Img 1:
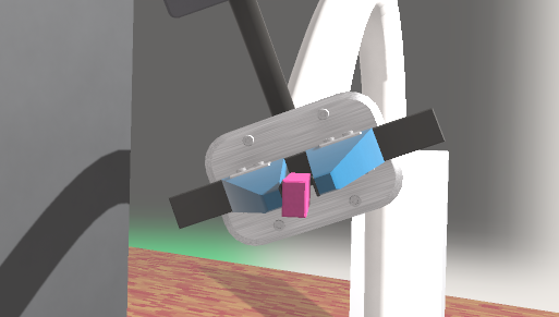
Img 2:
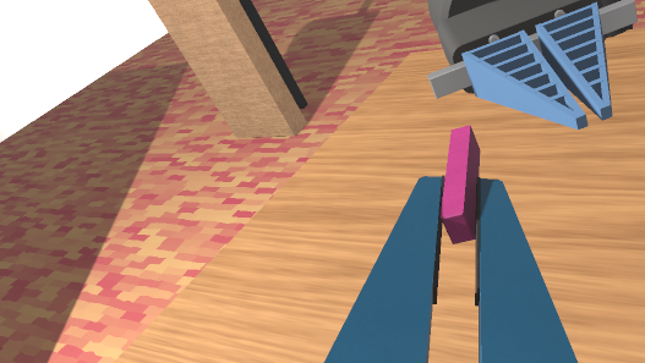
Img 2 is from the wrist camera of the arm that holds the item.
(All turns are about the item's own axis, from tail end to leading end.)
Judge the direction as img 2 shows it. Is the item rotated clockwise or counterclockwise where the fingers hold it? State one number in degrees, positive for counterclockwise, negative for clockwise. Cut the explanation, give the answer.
21
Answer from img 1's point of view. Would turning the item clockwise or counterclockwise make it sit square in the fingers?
counterclockwise
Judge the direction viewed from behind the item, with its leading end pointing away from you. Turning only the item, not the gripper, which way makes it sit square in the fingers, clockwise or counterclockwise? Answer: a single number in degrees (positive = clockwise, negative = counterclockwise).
21
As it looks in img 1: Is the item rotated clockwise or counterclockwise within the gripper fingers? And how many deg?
21° clockwise
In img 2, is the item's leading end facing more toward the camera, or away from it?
away
